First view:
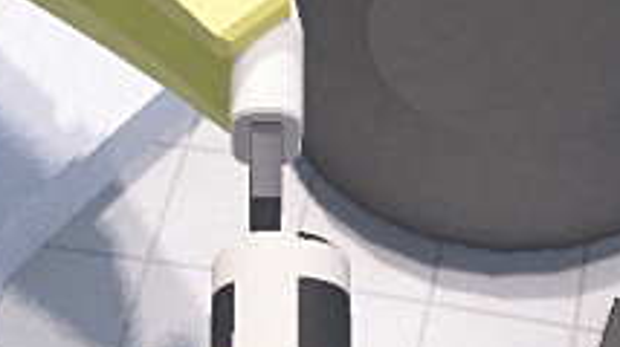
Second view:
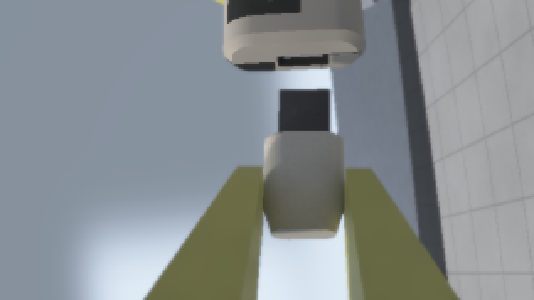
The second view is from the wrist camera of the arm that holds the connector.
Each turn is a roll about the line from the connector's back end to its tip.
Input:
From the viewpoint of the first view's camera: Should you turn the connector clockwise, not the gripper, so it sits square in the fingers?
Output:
No
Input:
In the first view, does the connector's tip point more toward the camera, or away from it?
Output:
Toward
